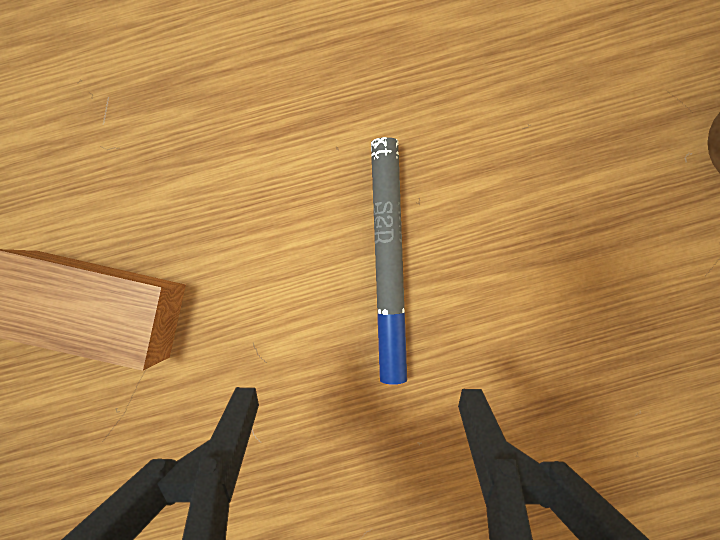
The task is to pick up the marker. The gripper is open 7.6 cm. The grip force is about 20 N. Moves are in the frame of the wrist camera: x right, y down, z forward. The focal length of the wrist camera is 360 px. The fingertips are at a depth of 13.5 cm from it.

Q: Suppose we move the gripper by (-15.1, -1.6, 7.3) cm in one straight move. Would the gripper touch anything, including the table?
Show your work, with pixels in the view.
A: Path of the gripper's tip: (358, 397) to (97, 324)
Height above the table: 8.5 cm to 1.2 cm
After 12.8 cm, a finger hits the block at (60, 343).
Answer: Yes.

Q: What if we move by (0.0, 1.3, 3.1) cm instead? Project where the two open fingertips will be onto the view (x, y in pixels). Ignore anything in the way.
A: (276, 402) and (441, 403)

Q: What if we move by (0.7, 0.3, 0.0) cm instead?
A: (274, 404) and (477, 405)

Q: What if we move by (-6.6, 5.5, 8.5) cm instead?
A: (188, 438) and (312, 439)

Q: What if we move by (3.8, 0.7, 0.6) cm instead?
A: (360, 409) and (553, 410)
